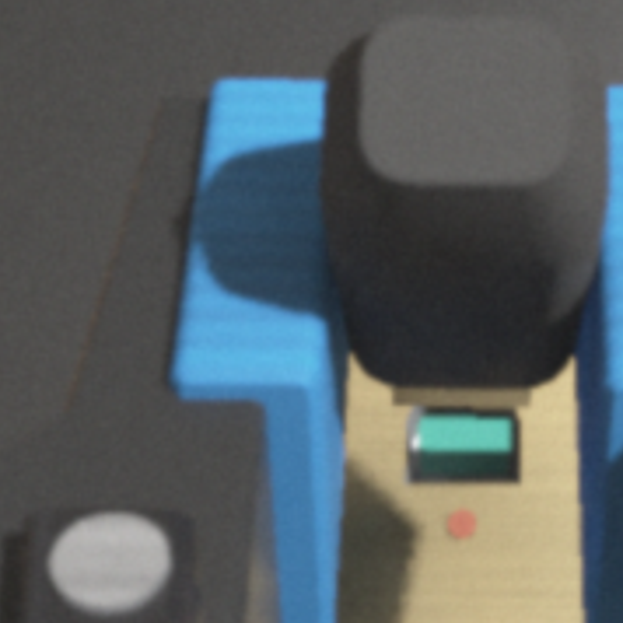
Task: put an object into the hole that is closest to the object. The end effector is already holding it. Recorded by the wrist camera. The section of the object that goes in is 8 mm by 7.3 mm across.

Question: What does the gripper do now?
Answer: It's lined up and straight, so guide it straight in.
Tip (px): (462, 346)
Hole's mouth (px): (463, 432)
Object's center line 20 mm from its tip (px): (463, 259)
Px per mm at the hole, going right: 14.1
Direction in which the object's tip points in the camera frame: [-0.03, 0.25, 0.97]
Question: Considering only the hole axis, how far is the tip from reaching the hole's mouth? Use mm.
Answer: Unclear when looking along the axis: roughly 24 to 41 mm. A side view would settle it.
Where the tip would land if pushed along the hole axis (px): (463, 431)
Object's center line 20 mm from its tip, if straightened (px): (461, 261)
